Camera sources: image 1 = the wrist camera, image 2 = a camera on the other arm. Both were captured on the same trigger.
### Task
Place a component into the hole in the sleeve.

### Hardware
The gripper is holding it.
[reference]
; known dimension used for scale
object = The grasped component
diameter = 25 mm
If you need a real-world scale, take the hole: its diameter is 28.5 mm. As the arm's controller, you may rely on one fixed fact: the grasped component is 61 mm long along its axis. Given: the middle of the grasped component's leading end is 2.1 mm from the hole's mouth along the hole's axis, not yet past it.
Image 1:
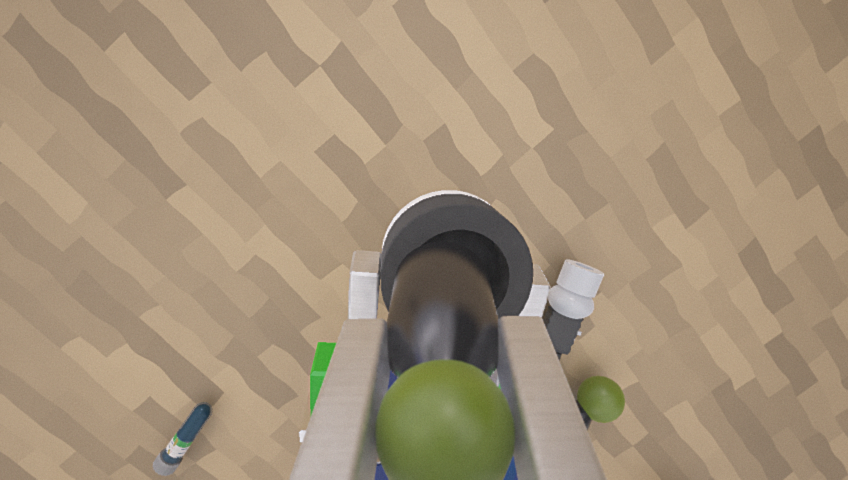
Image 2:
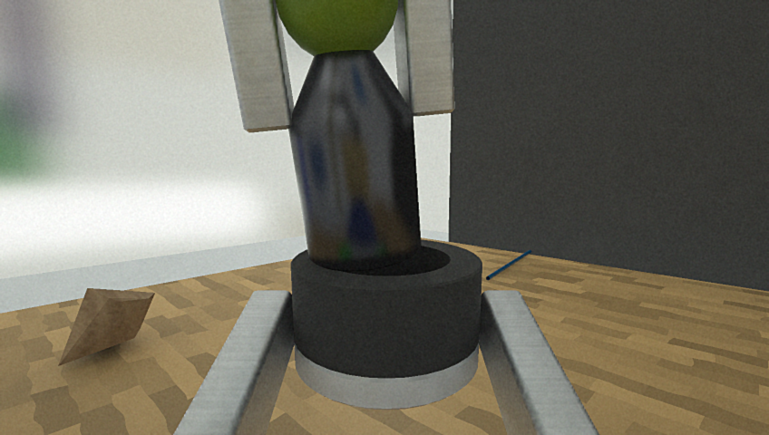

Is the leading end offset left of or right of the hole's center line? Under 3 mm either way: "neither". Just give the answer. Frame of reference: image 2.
Left
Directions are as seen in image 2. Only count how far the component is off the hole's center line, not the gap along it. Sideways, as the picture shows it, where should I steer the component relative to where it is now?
Further right
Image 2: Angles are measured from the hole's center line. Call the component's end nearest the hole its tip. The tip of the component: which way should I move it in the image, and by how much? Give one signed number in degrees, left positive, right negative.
5.2°
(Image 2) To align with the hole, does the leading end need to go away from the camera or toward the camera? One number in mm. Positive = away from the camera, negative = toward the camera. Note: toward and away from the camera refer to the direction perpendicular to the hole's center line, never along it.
0.4
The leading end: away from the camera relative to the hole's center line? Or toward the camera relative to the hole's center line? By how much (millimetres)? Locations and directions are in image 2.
Toward, 0.4 mm
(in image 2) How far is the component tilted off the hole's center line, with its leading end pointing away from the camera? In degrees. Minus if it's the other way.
7.9
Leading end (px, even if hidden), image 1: x=441, y=283
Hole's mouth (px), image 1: x=458, y=280
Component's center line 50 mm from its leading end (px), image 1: x=444, y=432
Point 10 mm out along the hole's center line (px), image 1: x=464, y=294
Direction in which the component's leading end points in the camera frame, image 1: [0.02, -0.41, 0.91]
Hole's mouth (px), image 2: x=386, y=256
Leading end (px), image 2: x=365, y=248
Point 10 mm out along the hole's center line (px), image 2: x=386, y=212
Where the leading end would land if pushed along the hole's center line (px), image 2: x=365, y=257
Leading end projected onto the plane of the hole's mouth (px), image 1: x=440, y=281
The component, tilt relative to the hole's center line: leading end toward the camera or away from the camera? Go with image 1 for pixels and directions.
Toward
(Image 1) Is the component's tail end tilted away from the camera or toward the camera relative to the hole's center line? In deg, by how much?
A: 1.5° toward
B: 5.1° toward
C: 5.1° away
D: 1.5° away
C
